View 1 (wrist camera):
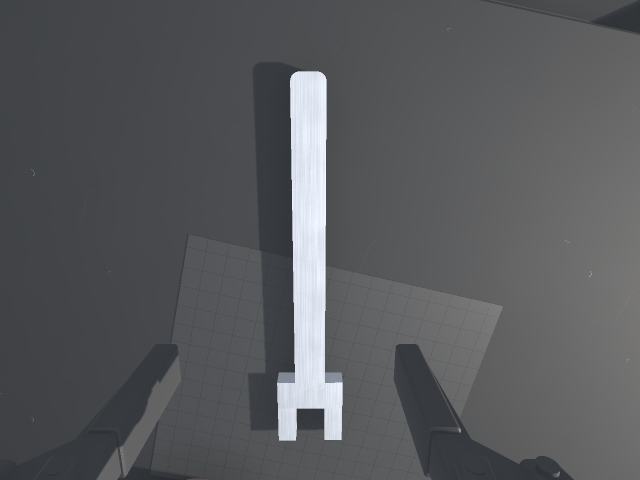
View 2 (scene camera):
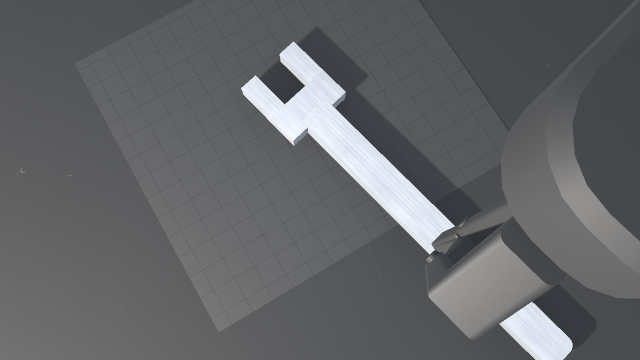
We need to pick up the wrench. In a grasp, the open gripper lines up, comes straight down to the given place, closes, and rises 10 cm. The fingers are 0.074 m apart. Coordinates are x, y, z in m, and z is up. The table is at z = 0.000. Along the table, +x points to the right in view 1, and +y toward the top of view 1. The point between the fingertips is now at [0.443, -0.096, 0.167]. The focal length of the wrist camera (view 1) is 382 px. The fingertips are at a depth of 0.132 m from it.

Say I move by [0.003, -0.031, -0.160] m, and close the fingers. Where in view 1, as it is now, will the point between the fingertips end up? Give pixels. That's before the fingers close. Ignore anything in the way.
[307, 282]

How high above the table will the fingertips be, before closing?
0.007 m

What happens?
It's held firmly, and lifts cleanly.
